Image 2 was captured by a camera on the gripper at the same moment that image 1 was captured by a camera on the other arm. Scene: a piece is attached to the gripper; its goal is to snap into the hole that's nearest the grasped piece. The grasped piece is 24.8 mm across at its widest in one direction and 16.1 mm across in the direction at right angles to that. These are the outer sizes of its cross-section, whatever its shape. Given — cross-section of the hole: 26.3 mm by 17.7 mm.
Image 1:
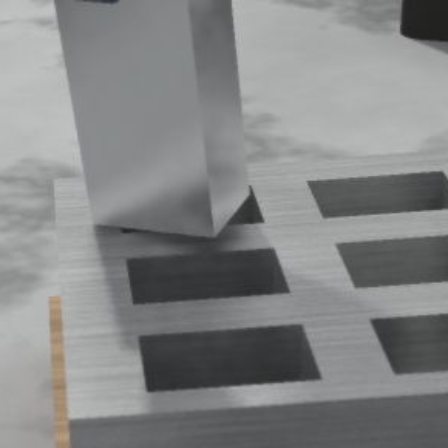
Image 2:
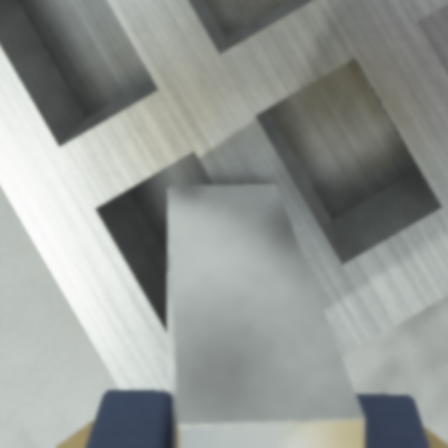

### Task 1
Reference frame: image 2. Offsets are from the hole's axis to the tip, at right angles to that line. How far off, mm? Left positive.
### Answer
-5.3 mm
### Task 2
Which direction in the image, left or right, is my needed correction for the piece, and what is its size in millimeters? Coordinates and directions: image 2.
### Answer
Left, 5.3 mm
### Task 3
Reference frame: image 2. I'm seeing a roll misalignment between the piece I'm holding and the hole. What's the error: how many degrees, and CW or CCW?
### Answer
31° CW
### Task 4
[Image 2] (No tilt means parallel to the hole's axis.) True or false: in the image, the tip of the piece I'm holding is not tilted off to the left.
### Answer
False
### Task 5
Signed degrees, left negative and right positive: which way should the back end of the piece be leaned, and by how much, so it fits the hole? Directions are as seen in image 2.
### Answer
-7°
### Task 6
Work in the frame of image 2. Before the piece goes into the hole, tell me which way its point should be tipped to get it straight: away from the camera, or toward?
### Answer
Away
